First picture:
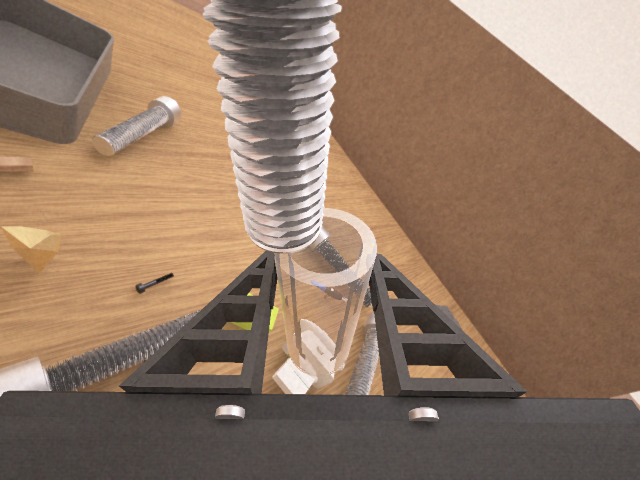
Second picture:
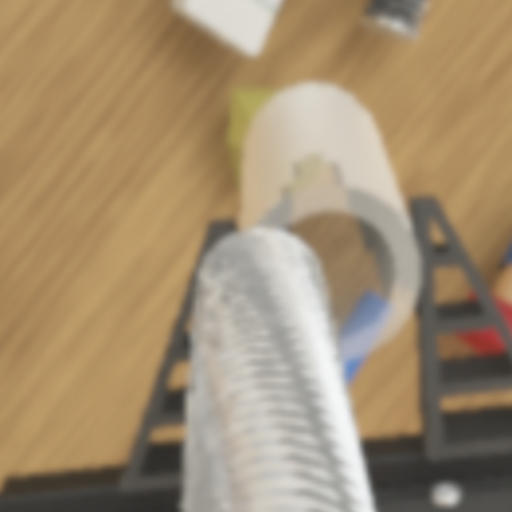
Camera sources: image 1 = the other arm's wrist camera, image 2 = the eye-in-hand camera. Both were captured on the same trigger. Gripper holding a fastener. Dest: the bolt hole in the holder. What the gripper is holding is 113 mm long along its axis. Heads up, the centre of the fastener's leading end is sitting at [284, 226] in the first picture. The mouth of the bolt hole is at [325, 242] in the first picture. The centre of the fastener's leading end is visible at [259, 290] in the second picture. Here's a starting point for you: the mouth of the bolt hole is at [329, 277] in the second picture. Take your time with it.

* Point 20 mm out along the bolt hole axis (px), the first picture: [329, 182]
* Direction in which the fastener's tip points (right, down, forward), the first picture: [-0.06, 0.66, 0.75]
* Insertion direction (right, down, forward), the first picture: [-0.03, 0.67, 0.74]
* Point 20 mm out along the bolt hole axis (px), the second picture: [337, 328]
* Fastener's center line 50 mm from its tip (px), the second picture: [272, 451]
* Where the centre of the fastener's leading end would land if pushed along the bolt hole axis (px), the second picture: [259, 279]
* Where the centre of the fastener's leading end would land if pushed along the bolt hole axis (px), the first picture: [285, 238]
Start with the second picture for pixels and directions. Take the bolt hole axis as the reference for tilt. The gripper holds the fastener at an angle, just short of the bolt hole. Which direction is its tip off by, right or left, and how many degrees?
Left, 2 degrees
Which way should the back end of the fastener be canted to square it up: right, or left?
It should be canted left.
